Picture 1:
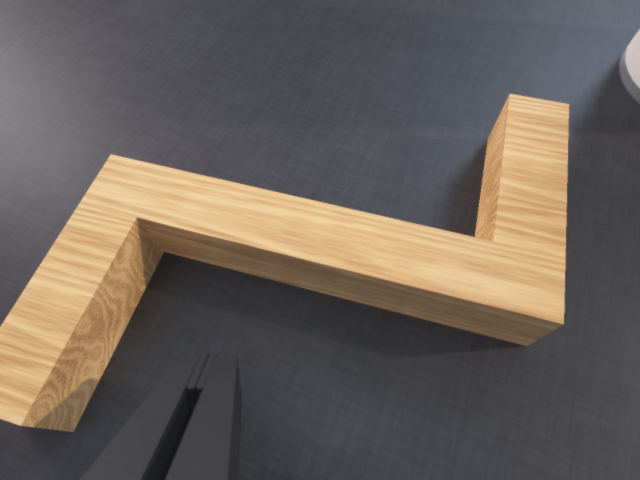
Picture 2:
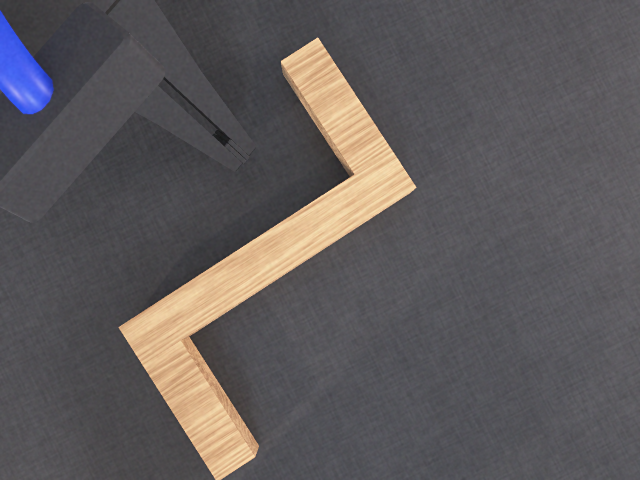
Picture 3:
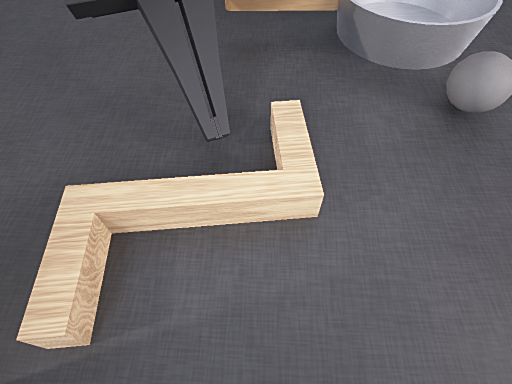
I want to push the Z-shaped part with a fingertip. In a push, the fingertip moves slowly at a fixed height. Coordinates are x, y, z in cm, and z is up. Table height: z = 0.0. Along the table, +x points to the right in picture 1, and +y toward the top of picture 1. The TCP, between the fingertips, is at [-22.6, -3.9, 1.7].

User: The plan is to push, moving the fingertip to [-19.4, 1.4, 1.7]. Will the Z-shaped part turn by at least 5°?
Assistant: No.

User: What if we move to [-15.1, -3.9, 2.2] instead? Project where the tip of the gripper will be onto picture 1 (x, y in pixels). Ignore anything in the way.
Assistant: [477, 370]

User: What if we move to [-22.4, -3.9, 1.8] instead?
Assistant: [222, 374]

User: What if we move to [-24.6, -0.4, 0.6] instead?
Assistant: [176, 280]

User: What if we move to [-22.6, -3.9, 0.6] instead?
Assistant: [222, 381]

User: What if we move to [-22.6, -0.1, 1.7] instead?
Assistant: [226, 257]
